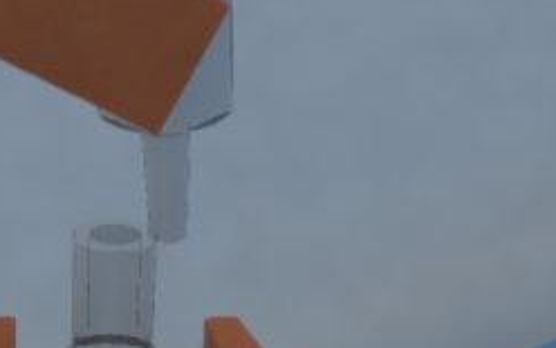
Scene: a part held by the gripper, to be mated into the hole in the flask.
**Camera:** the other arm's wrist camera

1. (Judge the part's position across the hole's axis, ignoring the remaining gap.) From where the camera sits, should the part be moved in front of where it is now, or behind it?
behind

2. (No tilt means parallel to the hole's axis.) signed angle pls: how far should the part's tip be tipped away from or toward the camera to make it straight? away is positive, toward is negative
-8°

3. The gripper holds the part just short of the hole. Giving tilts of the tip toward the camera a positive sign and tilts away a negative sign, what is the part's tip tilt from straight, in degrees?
-8°

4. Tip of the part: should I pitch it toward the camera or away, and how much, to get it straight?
Toward, 8°

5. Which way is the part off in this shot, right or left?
It's off to the right.

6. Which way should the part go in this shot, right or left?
It should go left.

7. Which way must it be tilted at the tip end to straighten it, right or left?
left

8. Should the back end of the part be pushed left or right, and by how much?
Right, 4°
